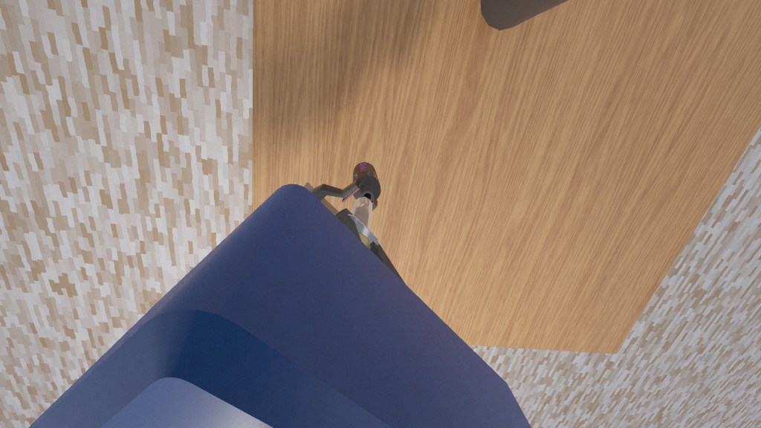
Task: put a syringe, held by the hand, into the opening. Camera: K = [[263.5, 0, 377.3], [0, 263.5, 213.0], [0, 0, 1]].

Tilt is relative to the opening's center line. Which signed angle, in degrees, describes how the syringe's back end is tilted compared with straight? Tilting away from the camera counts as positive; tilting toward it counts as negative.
-2°

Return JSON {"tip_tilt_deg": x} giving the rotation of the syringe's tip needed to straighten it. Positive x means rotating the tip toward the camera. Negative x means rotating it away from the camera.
{"tip_tilt_deg": 2}

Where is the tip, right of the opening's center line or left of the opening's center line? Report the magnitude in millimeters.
2.8 mm left

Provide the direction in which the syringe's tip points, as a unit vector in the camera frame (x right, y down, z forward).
[0.02, -0.34, 0.94]

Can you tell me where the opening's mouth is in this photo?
[367, 196]

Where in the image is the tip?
[364, 199]

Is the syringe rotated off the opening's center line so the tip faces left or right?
right

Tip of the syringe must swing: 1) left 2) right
1

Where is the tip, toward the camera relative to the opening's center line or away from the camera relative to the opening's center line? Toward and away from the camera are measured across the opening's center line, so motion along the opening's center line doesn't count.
toward

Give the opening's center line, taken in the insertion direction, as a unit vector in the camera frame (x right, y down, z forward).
[-0.08, -0.37, 0.93]

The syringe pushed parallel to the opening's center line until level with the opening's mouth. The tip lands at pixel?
[364, 193]

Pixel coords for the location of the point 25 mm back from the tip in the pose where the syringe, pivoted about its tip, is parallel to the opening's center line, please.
[365, 208]
